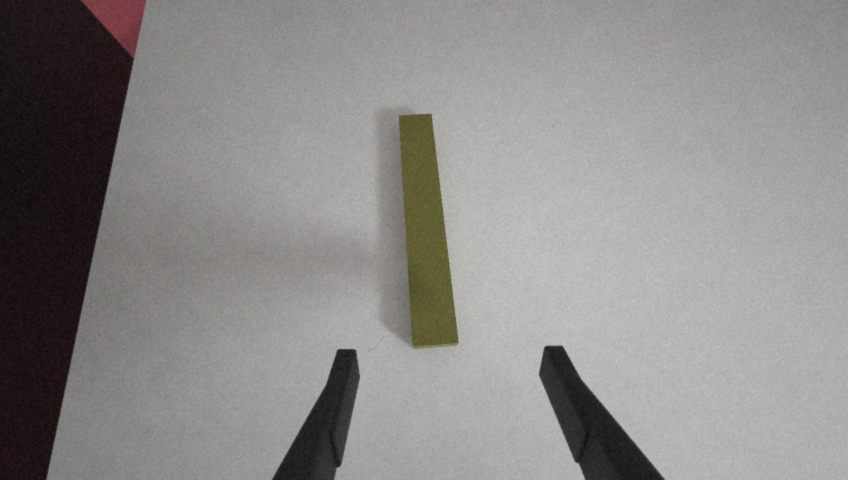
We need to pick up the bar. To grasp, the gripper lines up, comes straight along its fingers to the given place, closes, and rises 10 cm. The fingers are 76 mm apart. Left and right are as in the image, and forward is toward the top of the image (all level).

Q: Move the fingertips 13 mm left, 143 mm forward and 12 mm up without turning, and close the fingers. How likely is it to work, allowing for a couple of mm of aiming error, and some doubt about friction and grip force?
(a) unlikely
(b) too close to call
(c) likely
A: a
